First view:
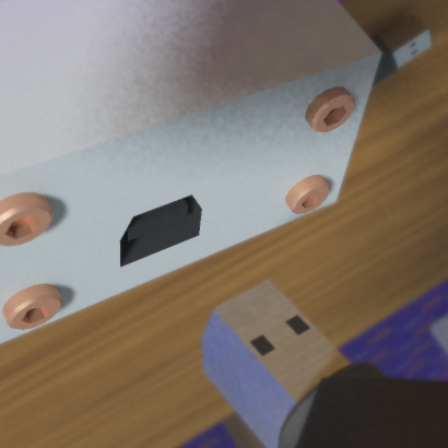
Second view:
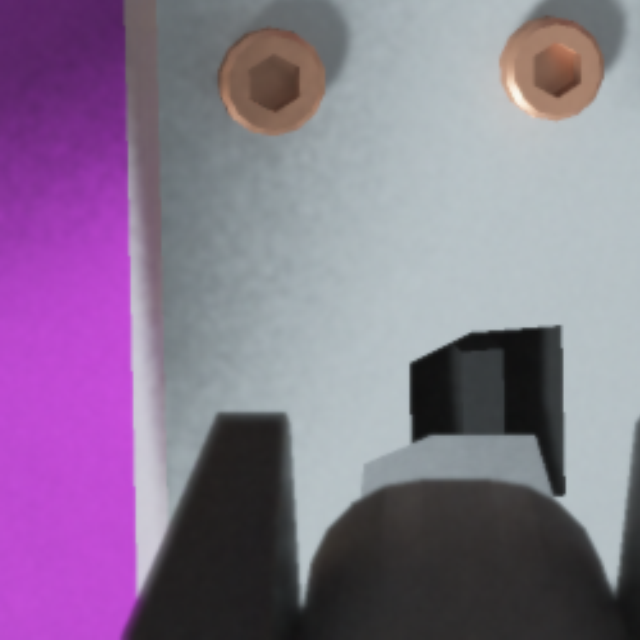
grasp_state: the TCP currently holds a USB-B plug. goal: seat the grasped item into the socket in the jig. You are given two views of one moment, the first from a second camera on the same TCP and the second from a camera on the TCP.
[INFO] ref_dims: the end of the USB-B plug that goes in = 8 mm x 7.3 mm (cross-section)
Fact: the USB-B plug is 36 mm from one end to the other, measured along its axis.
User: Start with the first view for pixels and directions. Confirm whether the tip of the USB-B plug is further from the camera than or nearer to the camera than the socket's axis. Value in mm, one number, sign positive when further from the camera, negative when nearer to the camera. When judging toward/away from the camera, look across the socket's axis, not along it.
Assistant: -6
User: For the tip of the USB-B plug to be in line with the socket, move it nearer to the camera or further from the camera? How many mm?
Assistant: further, 6 mm
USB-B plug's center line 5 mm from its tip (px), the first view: (274, 357)
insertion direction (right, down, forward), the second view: [-0.22, 0.00, 0.97]
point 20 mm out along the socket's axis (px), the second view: (616, 551)
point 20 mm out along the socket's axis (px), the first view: (261, 393)
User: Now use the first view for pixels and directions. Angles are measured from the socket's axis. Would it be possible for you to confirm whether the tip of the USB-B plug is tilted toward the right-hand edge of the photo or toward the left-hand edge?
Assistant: It is tilted toward the left-hand edge.
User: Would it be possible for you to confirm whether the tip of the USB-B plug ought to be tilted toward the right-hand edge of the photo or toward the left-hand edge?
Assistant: It ought to be tilted toward the right-hand edge.
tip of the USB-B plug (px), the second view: (449, 529)
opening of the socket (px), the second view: (487, 417)
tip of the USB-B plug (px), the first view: (240, 320)
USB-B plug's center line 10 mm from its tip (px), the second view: (454, 599)
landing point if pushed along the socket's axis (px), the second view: (375, 429)
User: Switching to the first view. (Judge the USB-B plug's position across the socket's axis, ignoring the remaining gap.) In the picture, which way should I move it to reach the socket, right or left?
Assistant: left
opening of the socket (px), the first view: (161, 228)
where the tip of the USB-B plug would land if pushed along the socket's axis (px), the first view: (162, 194)
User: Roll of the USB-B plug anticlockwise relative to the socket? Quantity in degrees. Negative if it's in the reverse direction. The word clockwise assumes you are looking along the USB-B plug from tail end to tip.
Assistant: -2
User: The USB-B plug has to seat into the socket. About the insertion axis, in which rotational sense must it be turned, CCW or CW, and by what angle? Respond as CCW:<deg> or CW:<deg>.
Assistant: CCW:2
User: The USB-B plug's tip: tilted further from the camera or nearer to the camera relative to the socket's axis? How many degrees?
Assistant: further, 11°
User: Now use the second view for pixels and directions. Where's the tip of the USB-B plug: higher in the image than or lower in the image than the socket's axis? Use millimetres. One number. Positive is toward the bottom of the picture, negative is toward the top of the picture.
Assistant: 0
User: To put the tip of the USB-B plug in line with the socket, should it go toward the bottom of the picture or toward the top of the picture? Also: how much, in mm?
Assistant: 0 mm
